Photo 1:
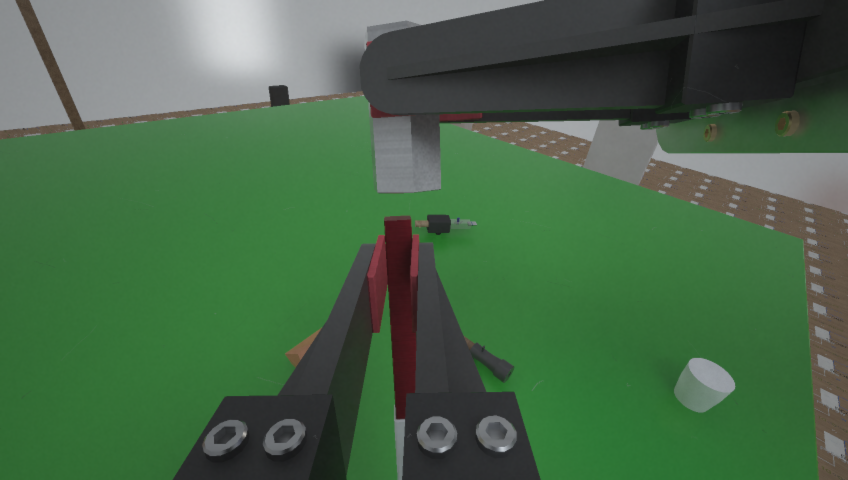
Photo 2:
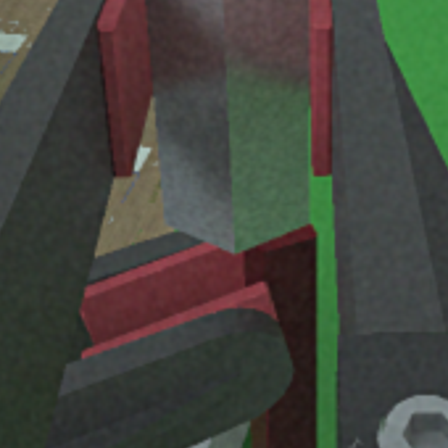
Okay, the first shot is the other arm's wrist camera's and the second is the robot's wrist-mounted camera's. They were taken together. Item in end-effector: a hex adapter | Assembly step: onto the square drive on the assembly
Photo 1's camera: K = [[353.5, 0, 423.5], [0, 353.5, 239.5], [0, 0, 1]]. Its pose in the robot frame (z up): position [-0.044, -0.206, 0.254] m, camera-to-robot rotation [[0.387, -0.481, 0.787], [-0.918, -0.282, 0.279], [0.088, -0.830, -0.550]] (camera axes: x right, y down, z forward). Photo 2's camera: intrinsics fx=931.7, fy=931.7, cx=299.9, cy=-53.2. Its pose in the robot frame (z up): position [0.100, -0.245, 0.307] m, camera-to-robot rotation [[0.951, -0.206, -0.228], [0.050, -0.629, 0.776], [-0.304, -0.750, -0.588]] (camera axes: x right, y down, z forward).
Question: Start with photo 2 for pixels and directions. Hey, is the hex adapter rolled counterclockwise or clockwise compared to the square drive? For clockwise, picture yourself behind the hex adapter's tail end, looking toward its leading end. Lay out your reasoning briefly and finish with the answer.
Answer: Across its leading end, its midline runs from (169, 198) to (309, 197)
Matched to the square drive, that would run from (171, 216) to (304, 180)
So it's rolled about 22° clockwise
So: clockwise
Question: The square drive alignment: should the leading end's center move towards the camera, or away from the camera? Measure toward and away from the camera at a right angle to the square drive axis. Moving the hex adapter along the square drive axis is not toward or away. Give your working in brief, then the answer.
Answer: Photo 2: leading end at (239, 197), square drive at (279, 224)
Photo 1: leading end at (406, 190), square drive at (397, 217)
Let g be the gap along the axis, d the offset away from photo 2's camera, and s the offset to the right in photo 2
s ≈ -5.8 mm
In photo 2 it looks 3.9 mm out along the axis: 0.75 g + 0.66 d + 0.02 s = 3.9
In photo 1 it looks 3.5 mm across the axis (right is positive): -0.95 d + 0.32 s = 3.5
Solving: g = 10.3 mm, d = -5.6 mm
So: away
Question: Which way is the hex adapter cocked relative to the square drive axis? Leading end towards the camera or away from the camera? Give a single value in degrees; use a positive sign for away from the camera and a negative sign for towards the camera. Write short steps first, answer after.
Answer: Leading end at (239, 197)
30 mm back along its center line: (232, 17)
If it were straight, that would be at (232, 17)
The difference has a component of 0.0 px towards the camera
At about 3.69 px/mm, that's 0.0 / 3.69 = 0.0 mm
Its tail end leans asin(0.0 / 30) = 0° that way
So: 0
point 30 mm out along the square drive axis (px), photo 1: (393, 130)
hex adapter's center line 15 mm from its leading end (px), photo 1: (404, 143)
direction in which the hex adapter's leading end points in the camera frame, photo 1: [0.03, 0.97, 0.23]
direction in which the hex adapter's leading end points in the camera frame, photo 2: [0.01, 0.91, 0.42]
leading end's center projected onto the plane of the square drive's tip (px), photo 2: (242, 252)
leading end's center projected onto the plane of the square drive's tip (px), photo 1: (408, 220)
